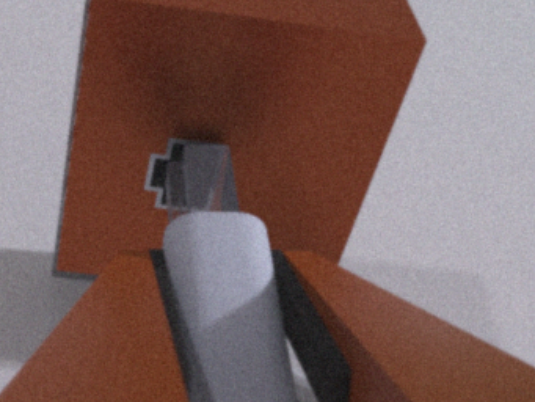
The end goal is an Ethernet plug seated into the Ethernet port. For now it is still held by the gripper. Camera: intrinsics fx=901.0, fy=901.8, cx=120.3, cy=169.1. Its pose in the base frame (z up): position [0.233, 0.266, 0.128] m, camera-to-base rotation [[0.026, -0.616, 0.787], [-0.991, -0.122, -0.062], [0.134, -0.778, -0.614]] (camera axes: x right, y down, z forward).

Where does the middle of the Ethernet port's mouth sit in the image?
(189, 177)
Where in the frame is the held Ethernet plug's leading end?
(202, 172)
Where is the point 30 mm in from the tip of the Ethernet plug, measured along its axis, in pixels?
(223, 337)
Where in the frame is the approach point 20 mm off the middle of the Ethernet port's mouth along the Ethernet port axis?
(194, 268)
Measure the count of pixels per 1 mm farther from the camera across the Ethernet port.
5.1
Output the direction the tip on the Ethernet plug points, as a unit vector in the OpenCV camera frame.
[-0.02, -0.69, 0.72]
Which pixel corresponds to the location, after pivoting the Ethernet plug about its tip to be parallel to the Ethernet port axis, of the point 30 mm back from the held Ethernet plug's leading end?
(213, 322)
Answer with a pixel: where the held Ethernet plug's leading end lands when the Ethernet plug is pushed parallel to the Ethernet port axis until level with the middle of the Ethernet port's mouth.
(202, 165)
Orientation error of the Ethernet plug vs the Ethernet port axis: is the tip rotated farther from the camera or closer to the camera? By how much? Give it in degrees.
Closer, 6.1°
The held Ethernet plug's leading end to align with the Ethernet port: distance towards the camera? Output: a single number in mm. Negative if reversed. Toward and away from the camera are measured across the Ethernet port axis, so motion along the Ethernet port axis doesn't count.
-2.1
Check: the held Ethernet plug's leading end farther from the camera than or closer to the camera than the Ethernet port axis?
Closer
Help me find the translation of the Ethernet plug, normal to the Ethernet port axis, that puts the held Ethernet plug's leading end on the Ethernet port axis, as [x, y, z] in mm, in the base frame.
[0.0, 1.5, -2.5]
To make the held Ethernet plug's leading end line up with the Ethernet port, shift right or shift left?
Left
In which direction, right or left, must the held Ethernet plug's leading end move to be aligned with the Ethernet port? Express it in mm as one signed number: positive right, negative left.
-2.1
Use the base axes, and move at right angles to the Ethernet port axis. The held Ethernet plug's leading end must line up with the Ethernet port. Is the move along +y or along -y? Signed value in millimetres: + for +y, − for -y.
+1.5
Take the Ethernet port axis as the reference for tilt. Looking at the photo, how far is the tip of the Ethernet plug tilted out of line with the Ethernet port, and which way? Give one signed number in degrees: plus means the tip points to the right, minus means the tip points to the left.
-2.0°
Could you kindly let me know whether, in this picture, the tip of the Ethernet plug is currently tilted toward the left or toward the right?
The tip is tilted toward the left.
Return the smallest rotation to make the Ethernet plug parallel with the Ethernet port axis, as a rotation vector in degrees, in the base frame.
[0, 5, -3]
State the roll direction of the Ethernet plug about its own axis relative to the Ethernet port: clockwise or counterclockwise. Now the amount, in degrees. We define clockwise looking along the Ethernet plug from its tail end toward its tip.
Counterclockwise, 6.0°
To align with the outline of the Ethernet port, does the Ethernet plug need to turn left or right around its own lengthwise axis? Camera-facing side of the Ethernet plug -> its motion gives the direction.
Right
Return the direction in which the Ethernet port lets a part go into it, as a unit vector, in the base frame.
[1.00, 0.00, 0.00]
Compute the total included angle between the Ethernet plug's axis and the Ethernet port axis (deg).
6.4°
